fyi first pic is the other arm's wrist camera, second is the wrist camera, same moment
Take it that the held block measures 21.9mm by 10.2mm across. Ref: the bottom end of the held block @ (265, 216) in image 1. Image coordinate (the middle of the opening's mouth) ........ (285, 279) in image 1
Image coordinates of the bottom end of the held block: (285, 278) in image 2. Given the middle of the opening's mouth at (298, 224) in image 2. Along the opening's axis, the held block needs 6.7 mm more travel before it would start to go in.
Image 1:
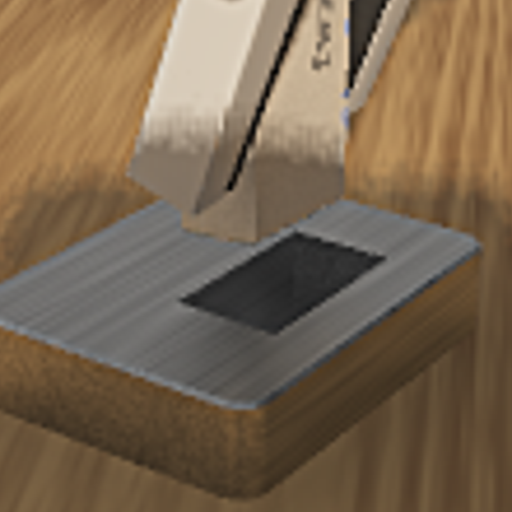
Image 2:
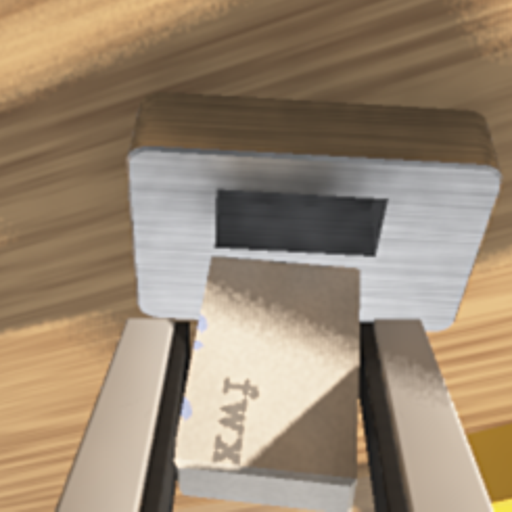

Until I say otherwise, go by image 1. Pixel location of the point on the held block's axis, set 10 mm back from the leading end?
(266, 138)

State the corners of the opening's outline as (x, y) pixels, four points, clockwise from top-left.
(176, 302), (294, 230), (388, 258), (275, 334)

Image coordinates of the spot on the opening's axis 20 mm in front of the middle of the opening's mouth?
(290, 127)

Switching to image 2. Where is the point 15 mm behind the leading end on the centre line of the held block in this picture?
(275, 377)

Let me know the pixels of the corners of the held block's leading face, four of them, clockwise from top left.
(216, 255), (355, 267), (352, 300), (219, 288)

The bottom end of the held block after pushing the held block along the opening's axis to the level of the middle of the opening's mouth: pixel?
(285, 241)

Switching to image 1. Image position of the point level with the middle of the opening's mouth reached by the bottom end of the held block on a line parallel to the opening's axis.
(263, 265)

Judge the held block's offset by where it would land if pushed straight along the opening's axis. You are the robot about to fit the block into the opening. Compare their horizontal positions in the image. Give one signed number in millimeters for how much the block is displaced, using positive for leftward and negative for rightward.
+2.7 mm

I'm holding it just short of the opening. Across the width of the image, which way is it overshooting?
To the left.

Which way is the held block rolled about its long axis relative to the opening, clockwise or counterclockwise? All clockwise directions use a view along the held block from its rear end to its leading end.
Counterclockwise

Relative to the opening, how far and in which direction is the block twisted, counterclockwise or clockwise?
It's twisted 3° counterclockwise.

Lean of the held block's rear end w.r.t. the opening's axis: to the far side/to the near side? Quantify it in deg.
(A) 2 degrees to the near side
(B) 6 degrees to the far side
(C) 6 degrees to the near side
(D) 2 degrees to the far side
B

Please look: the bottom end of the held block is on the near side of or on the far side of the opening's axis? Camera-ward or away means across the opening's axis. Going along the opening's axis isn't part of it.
Far side

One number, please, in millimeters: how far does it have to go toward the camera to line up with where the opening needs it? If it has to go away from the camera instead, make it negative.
+3.8 mm

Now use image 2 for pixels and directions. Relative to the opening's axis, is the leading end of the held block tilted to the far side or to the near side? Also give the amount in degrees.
Near side, 3 degrees

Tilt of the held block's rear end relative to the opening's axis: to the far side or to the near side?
Far side
